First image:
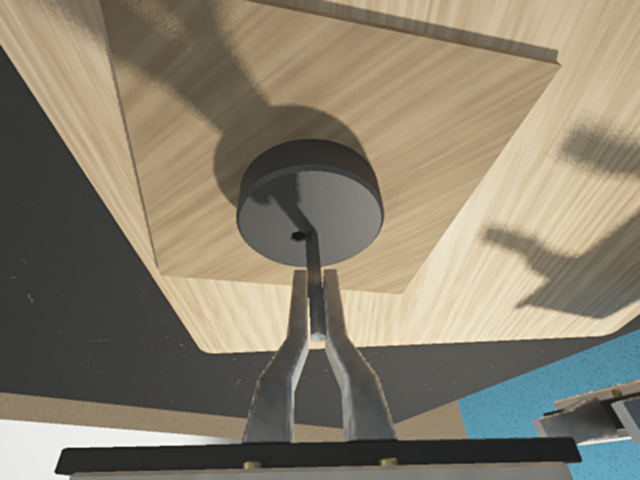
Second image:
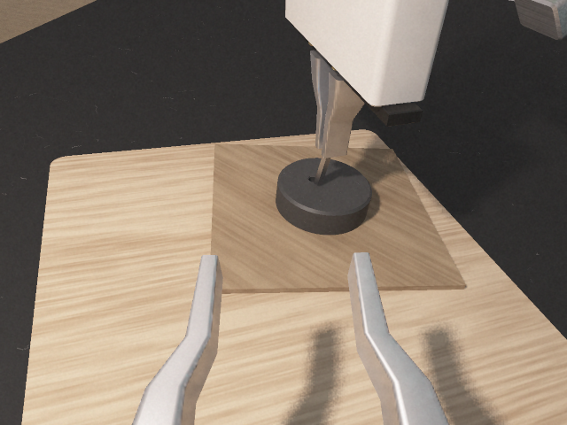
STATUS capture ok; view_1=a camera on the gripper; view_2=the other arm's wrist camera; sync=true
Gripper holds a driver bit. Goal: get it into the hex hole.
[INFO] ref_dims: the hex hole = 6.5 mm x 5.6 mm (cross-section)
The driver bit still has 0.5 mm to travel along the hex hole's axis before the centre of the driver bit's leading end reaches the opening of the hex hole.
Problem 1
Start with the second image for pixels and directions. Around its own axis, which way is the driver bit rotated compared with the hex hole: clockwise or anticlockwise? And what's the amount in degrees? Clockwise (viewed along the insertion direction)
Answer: 11 deg anticlockwise
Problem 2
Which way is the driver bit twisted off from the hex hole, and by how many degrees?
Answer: Counterclockwise, 11°
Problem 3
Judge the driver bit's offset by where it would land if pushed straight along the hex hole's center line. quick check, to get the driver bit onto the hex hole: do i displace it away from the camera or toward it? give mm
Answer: away from the camera, 4.6 mm
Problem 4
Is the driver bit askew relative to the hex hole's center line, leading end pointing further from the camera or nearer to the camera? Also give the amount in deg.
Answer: 2 deg nearer
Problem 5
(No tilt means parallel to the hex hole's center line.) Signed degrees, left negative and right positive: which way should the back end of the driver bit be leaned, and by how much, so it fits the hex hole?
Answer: -7°
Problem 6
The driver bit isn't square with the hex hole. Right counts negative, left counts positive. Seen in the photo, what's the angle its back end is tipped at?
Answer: -7°
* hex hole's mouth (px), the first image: (298, 236)
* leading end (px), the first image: (311, 235)
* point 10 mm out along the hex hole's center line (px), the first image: (298, 255)
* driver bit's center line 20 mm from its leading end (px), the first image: (313, 270)
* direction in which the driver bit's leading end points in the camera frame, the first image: [-0.05, -0.67, 0.74]
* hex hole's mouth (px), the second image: (313, 178)
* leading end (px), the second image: (317, 183)
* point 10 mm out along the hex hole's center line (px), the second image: (315, 166)
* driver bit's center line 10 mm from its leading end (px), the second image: (322, 170)
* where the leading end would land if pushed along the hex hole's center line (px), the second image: (317, 183)
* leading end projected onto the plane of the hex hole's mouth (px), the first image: (311, 234)
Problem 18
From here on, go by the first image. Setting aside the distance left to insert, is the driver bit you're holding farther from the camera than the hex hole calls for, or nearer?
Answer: Nearer
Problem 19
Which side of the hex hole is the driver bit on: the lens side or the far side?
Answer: the lens side
